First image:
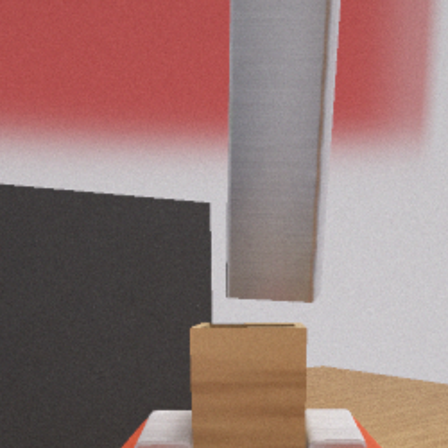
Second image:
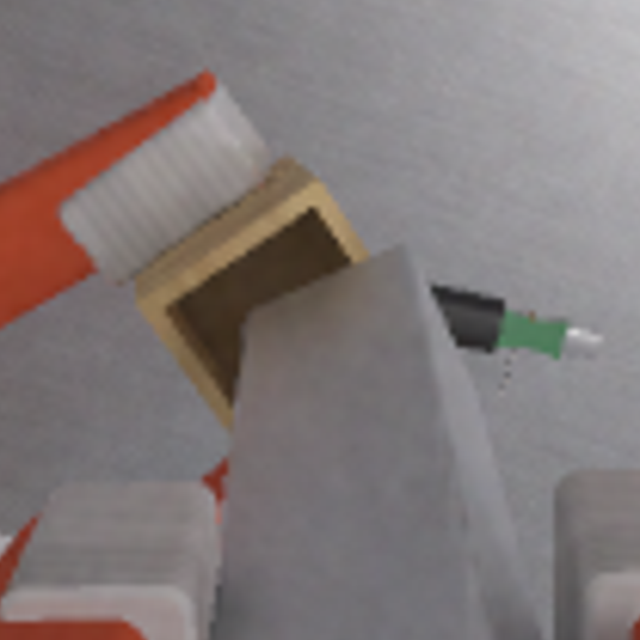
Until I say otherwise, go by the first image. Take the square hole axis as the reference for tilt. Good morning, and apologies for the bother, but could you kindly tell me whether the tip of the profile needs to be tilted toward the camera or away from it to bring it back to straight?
Toward

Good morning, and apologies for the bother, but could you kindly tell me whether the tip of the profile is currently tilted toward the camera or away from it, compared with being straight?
Away

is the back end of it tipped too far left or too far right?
right

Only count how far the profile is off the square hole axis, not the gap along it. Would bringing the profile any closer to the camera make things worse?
No

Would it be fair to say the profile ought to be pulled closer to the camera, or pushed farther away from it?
pulled

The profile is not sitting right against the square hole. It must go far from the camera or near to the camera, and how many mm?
Near to the camera, by 3.7 mm.

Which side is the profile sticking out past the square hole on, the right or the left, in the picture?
right

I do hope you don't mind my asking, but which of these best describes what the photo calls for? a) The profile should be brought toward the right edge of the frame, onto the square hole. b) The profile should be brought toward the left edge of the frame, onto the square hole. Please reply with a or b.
b

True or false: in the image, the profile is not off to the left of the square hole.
True
